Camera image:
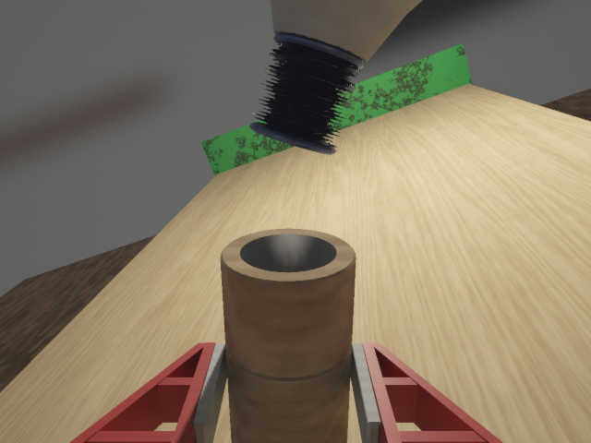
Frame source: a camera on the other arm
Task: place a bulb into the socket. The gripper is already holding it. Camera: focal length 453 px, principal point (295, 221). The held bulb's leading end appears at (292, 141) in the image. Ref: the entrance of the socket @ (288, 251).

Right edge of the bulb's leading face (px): (331, 154)
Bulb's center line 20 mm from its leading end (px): (325, 30)
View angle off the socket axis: 67°
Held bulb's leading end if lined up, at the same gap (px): (287, 149)
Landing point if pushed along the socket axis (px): (292, 235)
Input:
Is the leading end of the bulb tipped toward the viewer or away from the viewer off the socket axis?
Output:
Toward
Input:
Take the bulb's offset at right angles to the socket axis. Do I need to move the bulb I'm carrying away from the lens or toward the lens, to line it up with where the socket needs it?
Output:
I need to move it toward the lens.
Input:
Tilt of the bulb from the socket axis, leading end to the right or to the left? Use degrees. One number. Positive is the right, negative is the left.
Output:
-17
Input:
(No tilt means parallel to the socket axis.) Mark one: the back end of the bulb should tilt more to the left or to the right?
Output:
left
